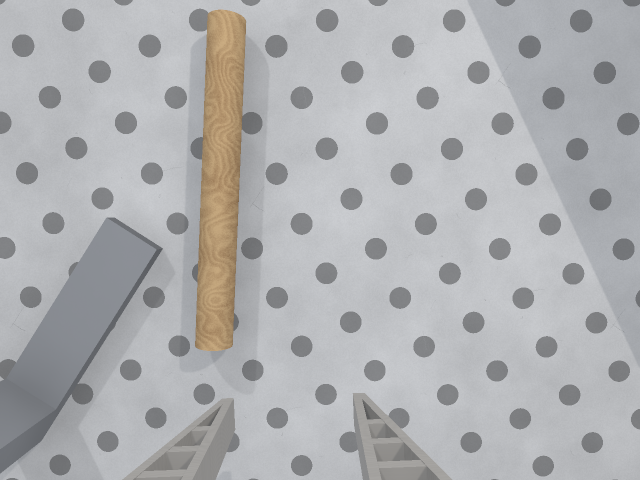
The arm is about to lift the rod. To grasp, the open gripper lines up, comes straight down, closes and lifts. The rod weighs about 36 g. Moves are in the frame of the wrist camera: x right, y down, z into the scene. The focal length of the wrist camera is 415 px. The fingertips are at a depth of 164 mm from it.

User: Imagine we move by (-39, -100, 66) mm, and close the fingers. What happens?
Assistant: It's held firmly, and lifts cleanly.

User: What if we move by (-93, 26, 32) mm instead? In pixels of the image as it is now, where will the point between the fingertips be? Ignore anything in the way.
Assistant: (101, 438)

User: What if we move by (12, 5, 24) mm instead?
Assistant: (322, 400)

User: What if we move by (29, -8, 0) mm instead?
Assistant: (366, 391)

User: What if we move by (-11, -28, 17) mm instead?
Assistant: (270, 332)

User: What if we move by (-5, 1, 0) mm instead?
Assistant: (282, 413)

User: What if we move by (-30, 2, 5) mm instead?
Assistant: (222, 411)

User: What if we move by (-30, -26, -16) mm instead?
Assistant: (205, 357)
